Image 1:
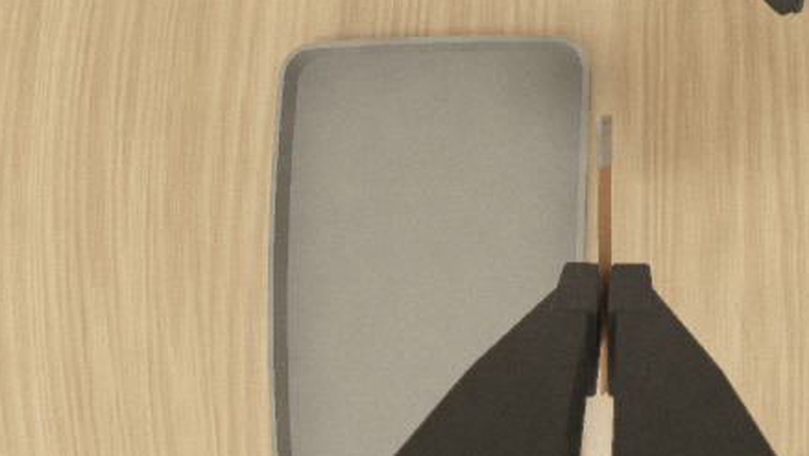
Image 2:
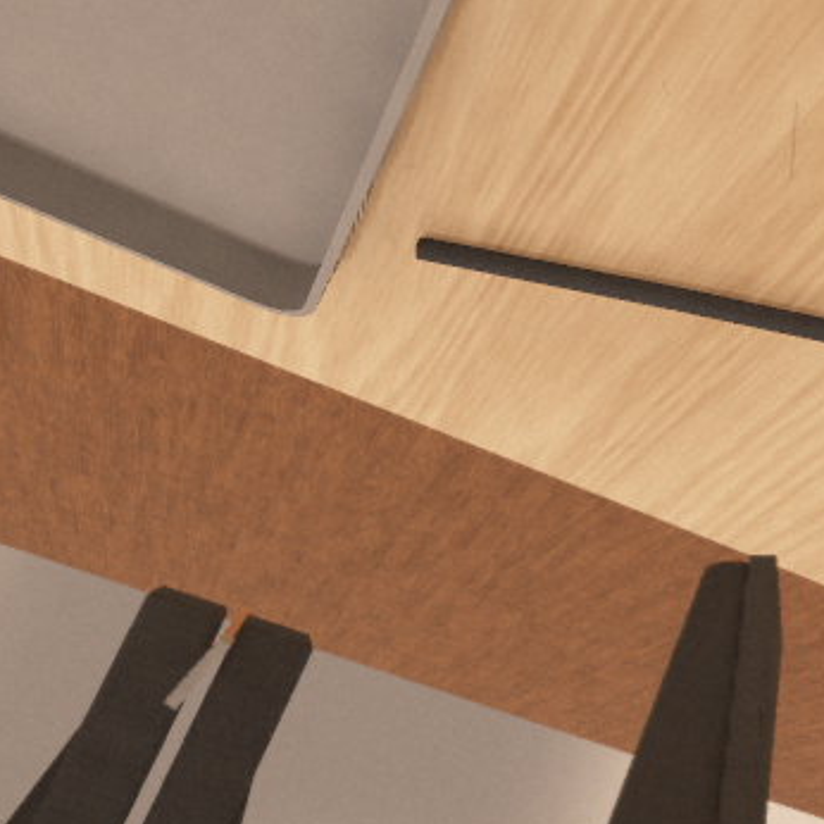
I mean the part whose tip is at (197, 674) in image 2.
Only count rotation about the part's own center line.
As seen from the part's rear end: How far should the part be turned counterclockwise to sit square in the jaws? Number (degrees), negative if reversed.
-16
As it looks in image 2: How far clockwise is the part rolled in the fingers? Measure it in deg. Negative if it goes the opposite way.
16
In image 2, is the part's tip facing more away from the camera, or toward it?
Toward
